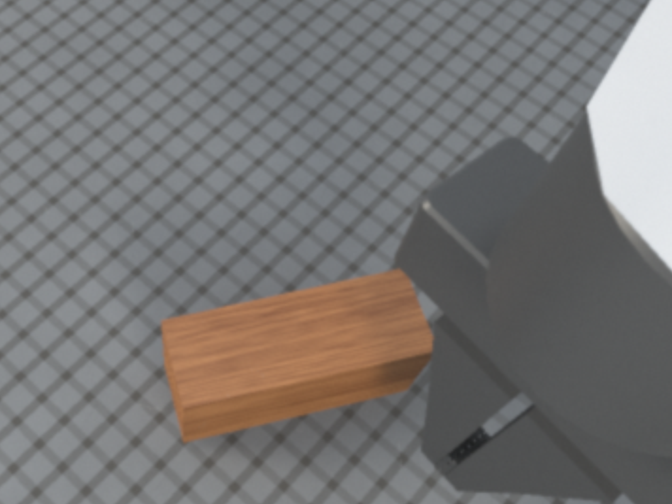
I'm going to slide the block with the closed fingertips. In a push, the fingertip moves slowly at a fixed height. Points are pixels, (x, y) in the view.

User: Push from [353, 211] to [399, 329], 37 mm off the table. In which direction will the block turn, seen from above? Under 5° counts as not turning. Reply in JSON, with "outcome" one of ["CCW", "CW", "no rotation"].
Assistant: {"outcome": "CW"}
